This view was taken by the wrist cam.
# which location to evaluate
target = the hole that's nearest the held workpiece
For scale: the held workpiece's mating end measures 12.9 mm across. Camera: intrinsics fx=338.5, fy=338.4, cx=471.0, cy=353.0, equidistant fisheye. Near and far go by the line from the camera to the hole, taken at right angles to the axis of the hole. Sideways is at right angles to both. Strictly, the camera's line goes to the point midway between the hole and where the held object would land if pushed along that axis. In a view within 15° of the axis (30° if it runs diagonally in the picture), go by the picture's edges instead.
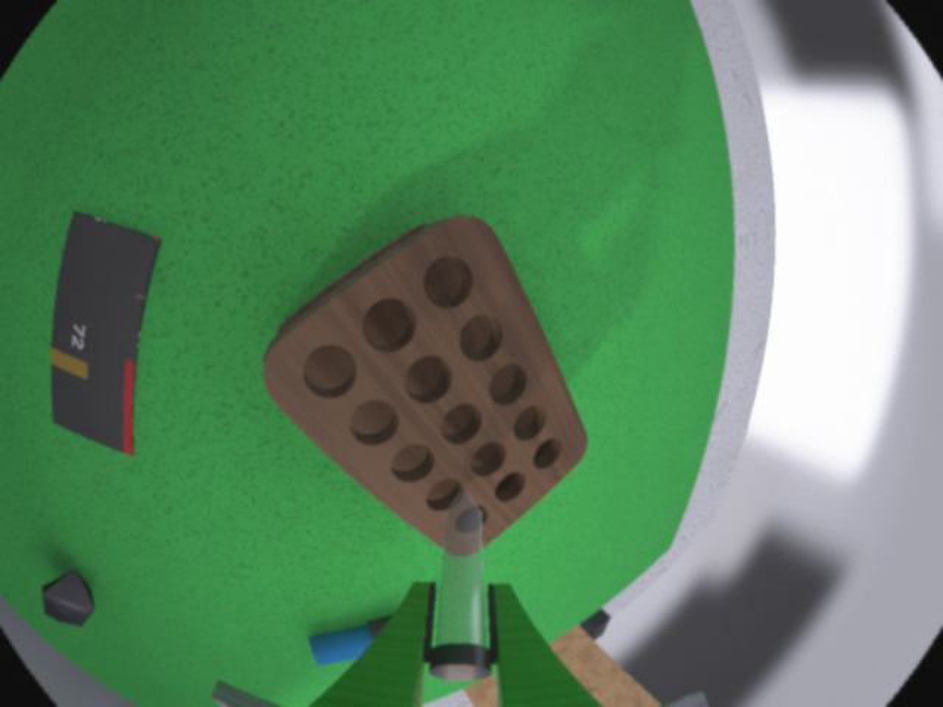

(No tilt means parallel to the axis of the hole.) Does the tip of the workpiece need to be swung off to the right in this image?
No.

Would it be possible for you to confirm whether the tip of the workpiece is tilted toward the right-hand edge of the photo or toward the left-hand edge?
It is tilted toward the right-hand edge.

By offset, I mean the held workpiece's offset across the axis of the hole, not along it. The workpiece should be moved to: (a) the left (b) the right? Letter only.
a

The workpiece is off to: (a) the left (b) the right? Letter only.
b

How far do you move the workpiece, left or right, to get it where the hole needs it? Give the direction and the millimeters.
6.4 mm left
